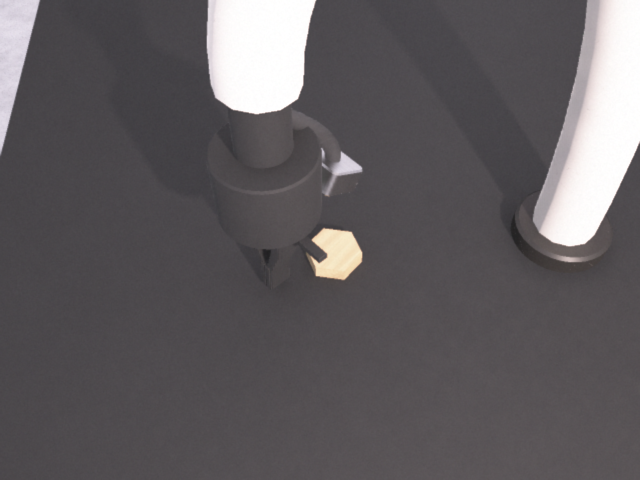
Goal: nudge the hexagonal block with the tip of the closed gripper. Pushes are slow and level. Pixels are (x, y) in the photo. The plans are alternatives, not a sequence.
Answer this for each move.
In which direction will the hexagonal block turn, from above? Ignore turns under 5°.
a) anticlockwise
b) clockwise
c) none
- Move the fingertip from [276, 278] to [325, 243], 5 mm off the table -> b
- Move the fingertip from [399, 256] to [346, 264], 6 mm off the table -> b
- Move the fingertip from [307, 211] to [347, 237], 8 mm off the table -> b
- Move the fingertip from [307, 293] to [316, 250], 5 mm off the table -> b
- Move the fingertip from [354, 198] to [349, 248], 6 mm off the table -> b
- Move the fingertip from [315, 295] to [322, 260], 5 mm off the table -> b
